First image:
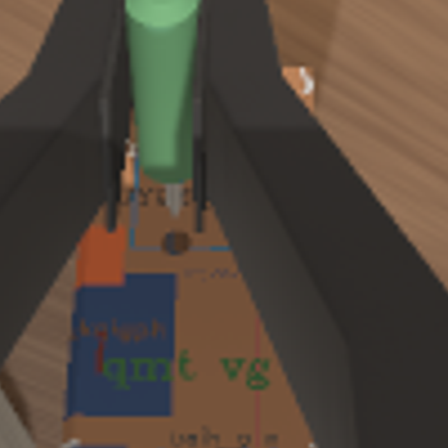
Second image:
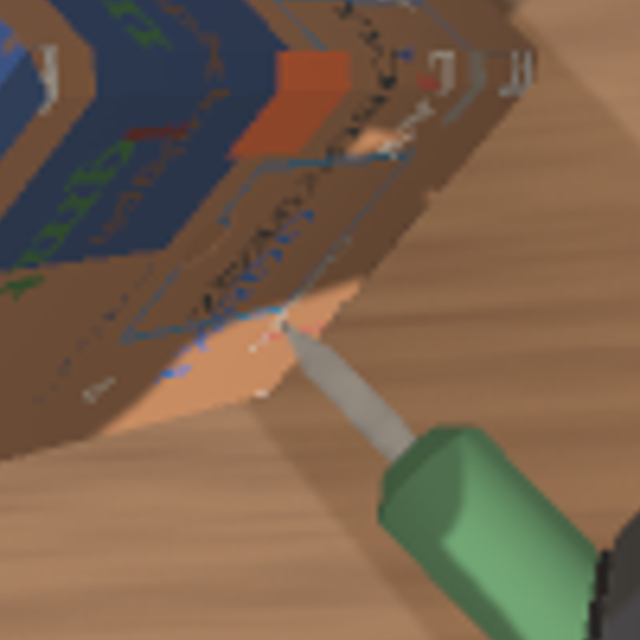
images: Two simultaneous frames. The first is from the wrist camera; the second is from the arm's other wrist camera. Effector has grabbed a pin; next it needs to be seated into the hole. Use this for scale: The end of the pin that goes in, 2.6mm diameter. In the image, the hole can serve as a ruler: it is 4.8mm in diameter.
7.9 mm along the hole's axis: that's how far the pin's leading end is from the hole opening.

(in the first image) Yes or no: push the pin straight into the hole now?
Yes. It's lined up and straight, so slide it straight in.
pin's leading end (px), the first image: (175, 216)
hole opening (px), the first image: (175, 242)
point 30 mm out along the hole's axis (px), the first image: (168, 126)
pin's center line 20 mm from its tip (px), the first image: (169, 137)
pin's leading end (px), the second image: (281, 322)
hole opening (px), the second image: (208, 240)
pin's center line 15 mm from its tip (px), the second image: (429, 475)
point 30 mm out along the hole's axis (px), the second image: (503, 546)
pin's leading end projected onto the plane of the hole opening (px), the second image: (204, 242)
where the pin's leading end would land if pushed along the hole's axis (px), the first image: (176, 244)
